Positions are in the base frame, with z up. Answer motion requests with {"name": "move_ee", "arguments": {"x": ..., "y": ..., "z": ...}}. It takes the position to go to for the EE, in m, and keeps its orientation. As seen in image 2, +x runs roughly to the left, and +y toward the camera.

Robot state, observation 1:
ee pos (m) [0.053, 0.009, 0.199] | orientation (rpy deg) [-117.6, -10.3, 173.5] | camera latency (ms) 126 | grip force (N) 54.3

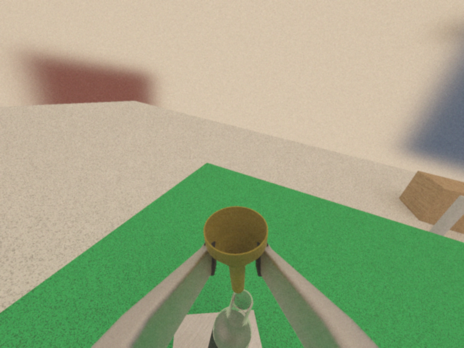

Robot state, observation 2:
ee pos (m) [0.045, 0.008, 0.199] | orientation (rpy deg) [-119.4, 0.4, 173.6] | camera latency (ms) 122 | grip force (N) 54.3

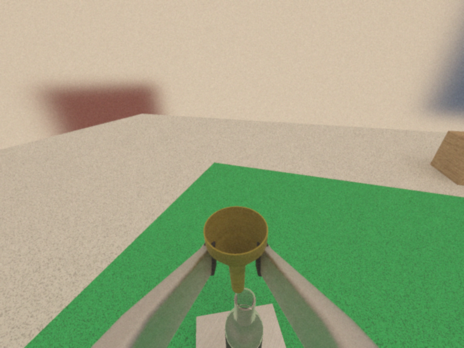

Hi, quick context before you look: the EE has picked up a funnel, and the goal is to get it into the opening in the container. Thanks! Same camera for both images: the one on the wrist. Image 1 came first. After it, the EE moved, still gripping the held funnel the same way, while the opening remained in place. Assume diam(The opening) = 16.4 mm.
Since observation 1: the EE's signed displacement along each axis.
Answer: [-0.008, -0.001, 0.000]
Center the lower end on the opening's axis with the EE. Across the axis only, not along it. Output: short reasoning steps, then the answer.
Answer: Now at [0.045, 0.008, 0.199]
Move by [-0.006, 0.005, 0.000]
x: 0.045 - 0.006 = 0.039
y: 0.008 + 0.005 = 0.013
z: 0.199 + 0.000 = 0.199
Final answer: {"name": "move_ee", "arguments": {"x": 0.039, "y": 0.013, "z": 0.199}}
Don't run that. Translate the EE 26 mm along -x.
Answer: {"name": "move_ee", "arguments": {"x": 0.019, "y": 0.008, "z": 0.199}}
